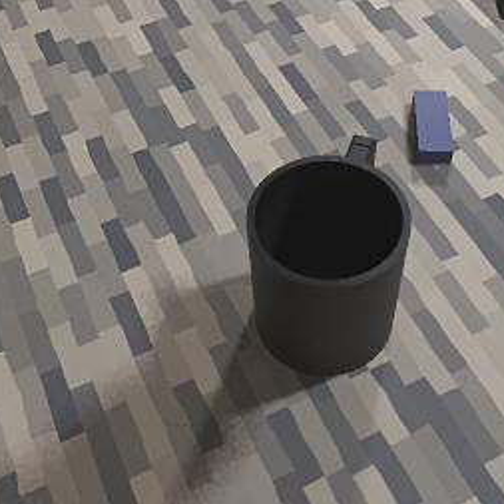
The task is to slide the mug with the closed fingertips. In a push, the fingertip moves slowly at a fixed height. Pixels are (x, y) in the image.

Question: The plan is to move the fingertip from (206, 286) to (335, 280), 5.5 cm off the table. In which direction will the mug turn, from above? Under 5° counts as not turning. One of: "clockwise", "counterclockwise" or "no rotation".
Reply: counterclockwise
